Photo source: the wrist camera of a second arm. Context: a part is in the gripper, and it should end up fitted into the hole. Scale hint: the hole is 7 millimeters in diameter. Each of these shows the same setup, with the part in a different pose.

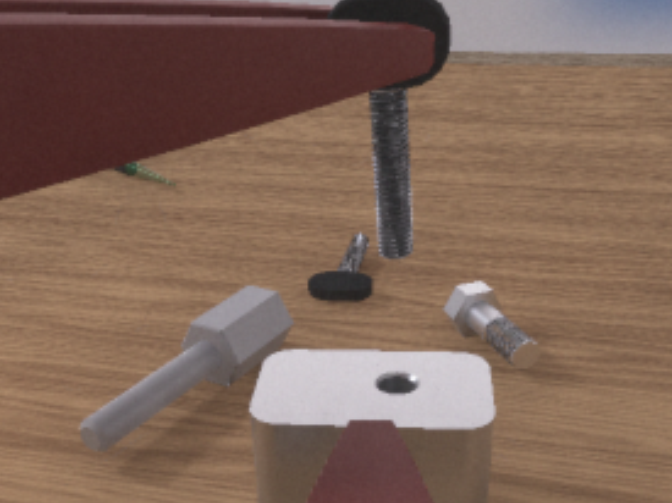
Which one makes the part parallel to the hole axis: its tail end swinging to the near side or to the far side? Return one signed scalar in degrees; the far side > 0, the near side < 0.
7

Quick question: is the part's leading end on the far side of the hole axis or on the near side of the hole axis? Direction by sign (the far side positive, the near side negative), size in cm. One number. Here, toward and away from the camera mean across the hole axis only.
-0.02

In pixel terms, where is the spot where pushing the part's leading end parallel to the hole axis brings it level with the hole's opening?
(394, 383)

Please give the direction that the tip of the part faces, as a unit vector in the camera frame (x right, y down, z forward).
[0.11, 0.78, 0.61]

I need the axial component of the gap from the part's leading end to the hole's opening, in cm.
2.59

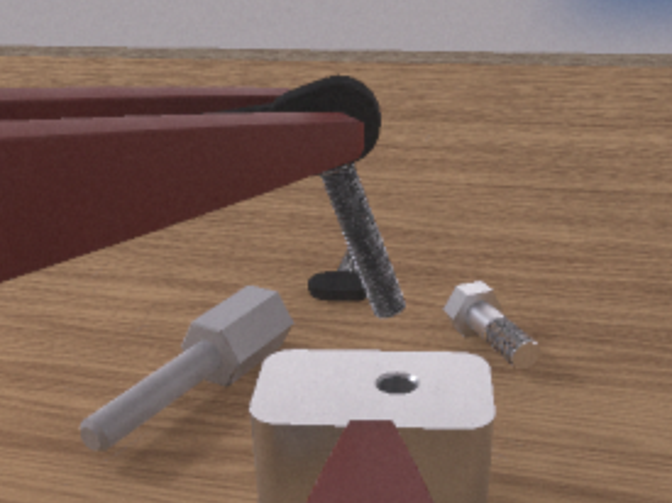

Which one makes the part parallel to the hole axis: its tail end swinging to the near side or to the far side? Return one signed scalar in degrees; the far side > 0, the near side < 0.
5

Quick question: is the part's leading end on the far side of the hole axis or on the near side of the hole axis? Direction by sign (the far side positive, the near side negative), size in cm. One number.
0.04

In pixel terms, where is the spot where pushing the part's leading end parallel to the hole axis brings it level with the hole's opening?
(390, 381)

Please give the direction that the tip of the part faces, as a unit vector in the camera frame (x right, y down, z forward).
[0.36, 0.76, 0.54]

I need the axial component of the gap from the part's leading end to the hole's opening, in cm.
1.48

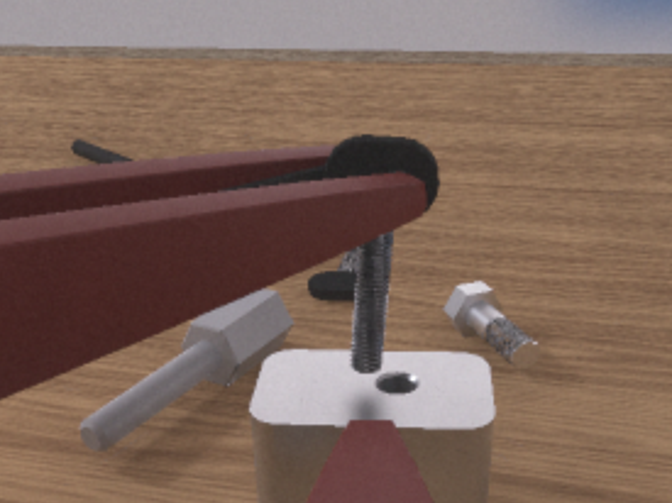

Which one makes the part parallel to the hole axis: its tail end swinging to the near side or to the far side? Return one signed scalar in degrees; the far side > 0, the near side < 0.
-1

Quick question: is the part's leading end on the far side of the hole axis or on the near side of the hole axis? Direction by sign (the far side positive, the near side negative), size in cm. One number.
-0.05

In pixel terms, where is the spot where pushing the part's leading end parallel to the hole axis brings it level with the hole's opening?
(366, 384)

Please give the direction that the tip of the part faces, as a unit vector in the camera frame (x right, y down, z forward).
[-0.04, 0.86, 0.51]

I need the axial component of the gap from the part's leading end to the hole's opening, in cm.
0.37

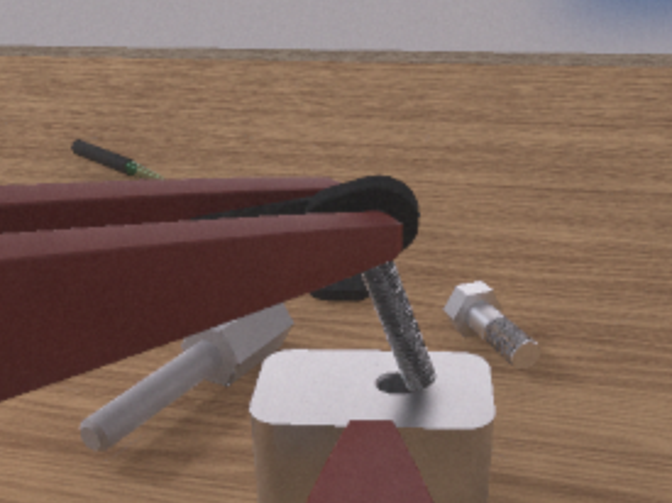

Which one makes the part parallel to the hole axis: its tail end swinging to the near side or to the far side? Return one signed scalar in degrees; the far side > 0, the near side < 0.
11

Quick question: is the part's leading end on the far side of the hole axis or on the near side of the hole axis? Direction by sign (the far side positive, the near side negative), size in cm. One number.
-0.08

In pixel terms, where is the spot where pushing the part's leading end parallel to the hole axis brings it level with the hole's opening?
(421, 385)

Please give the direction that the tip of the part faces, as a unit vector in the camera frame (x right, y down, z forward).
[0.36, 0.71, 0.61]

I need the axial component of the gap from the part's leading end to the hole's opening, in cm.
0.11

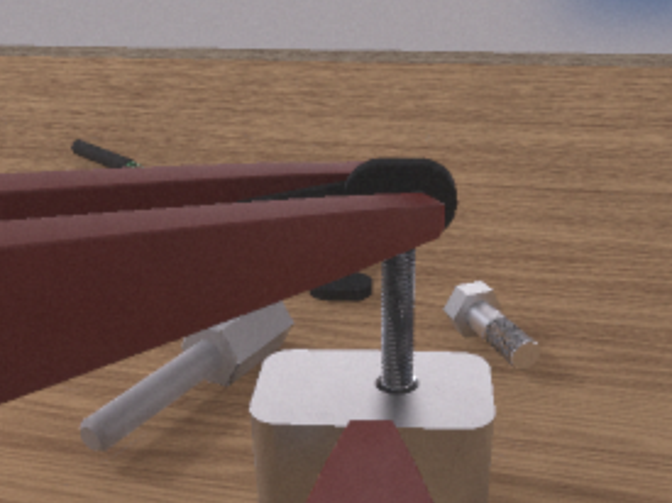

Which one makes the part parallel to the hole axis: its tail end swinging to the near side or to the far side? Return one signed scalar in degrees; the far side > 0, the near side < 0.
0

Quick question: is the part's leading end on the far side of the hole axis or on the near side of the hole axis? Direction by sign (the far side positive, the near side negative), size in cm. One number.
0.00

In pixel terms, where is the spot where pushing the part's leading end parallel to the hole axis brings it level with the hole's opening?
(396, 382)

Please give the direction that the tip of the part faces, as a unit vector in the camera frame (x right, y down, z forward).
[0.04, 0.85, 0.52]

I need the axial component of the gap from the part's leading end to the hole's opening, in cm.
0.02

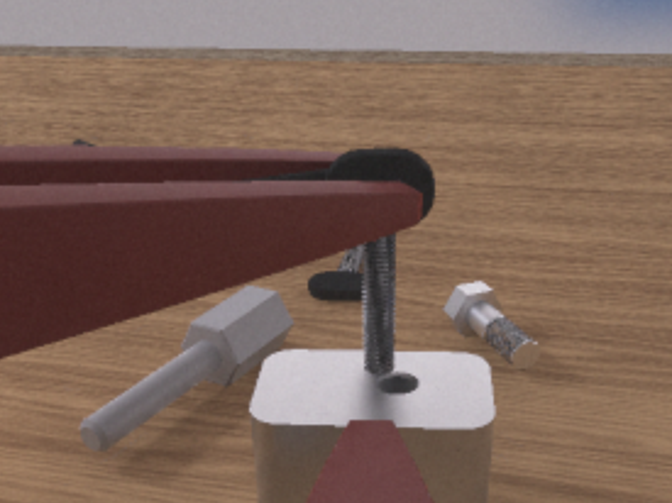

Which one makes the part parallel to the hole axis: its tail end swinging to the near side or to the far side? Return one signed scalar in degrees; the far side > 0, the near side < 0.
0

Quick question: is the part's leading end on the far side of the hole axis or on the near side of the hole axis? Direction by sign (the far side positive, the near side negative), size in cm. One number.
0.53

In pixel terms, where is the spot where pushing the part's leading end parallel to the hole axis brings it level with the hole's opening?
(379, 368)

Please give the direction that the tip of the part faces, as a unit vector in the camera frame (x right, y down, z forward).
[0.04, 0.85, 0.52]

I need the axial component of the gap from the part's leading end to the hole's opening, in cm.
0.02

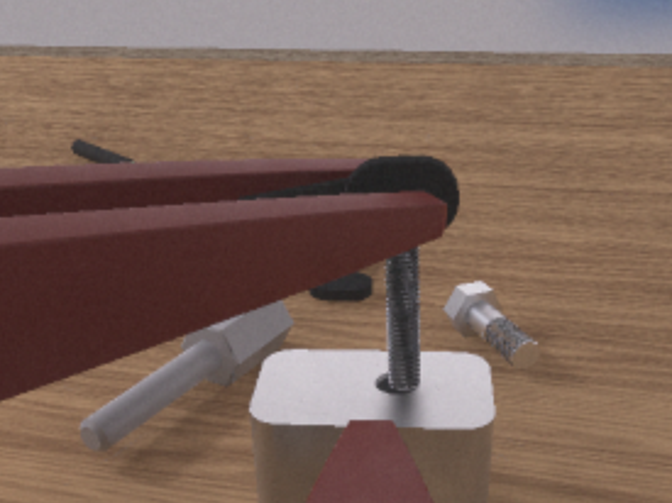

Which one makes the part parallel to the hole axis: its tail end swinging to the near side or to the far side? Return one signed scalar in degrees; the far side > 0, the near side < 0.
-2

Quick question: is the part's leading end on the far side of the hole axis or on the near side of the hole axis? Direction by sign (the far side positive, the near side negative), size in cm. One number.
-0.09

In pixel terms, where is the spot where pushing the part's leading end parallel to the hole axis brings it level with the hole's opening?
(404, 385)

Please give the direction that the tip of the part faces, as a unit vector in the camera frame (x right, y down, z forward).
[0.07, 0.86, 0.50]

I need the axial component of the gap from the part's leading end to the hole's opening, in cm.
0.04

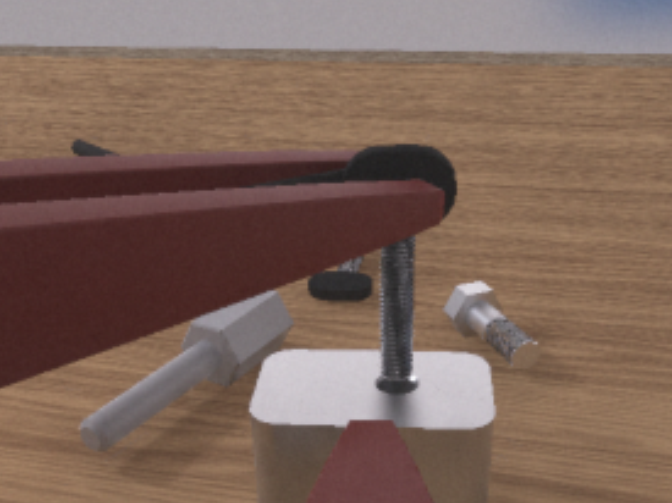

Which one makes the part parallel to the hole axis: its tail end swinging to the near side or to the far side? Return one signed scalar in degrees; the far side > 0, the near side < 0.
0

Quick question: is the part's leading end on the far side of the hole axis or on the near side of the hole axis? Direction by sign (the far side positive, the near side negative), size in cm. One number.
-0.02

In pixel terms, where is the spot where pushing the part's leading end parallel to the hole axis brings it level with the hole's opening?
(396, 383)

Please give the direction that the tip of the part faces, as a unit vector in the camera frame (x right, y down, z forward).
[0.05, 0.85, 0.52]

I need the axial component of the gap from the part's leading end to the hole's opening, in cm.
0.22
